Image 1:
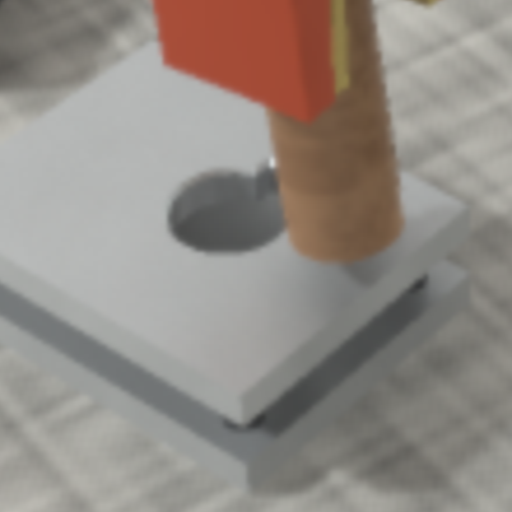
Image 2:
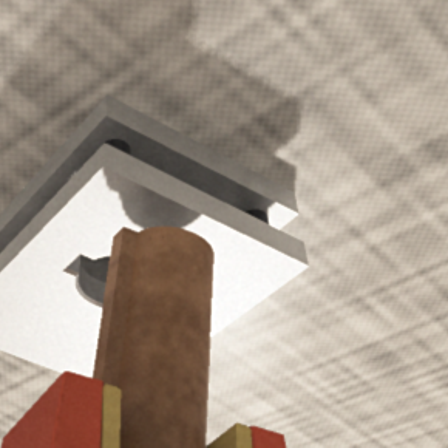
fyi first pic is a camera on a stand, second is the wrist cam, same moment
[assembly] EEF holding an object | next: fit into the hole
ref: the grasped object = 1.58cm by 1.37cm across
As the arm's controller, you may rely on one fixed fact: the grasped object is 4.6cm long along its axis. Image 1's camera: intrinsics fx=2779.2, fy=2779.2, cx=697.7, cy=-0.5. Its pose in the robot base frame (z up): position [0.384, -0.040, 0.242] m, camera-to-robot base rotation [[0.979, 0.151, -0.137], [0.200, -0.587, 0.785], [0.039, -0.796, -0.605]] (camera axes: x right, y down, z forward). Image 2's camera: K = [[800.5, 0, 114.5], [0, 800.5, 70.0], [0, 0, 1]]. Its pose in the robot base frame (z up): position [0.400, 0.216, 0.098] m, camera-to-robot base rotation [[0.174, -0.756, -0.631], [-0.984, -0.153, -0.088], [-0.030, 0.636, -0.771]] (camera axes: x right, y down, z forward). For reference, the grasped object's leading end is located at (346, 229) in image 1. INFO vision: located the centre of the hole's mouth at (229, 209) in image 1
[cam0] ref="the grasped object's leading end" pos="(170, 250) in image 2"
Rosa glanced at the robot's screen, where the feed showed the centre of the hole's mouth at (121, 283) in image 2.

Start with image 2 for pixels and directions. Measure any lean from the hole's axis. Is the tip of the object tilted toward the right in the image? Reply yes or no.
yes
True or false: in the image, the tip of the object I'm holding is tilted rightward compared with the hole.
True
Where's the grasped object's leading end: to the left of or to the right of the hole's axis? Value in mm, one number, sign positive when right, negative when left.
7.9
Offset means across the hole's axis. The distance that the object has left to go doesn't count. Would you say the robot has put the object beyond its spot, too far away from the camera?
No
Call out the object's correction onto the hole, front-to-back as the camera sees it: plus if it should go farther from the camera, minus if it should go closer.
+15.1 mm
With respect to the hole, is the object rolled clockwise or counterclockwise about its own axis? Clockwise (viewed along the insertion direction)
Counterclockwise
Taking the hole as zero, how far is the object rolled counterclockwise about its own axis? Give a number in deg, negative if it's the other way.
7
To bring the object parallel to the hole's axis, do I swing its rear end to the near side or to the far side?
Near side
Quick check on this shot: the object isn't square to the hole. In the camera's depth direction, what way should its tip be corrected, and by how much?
Away from the camera, 6°
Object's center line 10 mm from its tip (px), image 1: (335, 160)
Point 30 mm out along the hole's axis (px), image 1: (213, 13)
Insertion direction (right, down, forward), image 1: [-0.04, 0.80, 0.60]
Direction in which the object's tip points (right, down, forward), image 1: [0.07, 0.85, 0.52]
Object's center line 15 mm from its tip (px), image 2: (161, 342)
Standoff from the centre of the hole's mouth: 4.6 mm
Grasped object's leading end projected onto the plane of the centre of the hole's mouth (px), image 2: (169, 227)
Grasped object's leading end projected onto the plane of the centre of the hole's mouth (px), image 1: (348, 258)
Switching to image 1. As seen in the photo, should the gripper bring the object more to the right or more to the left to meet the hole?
It should bring it more to the left.
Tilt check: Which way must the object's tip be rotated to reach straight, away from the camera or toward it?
The tip must be rotated 7° away from the camera.
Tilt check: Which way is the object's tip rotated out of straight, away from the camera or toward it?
The tip is rotated 7° toward the camera.
